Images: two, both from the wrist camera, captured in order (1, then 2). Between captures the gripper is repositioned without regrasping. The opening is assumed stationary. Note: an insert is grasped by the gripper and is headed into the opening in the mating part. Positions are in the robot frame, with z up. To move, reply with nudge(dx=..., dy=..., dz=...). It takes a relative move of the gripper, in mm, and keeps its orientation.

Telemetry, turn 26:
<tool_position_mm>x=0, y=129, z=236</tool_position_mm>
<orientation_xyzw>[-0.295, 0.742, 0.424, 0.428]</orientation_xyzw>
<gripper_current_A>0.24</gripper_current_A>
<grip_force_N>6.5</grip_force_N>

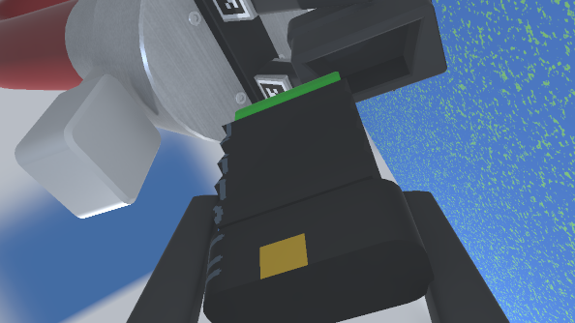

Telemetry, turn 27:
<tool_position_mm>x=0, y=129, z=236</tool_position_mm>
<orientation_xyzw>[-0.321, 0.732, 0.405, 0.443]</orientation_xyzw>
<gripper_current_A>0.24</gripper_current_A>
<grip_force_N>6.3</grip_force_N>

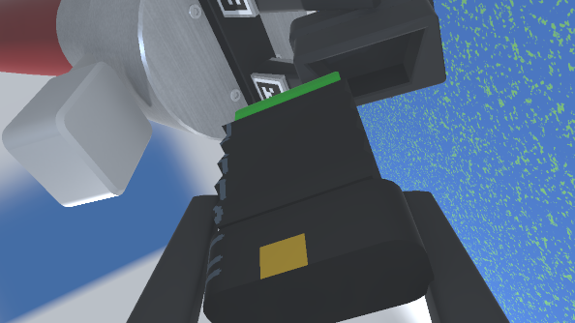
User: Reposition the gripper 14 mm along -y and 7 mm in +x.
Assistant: nudge(dx=7, dy=-14, dz=0)
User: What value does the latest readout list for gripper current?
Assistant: 0.24 A
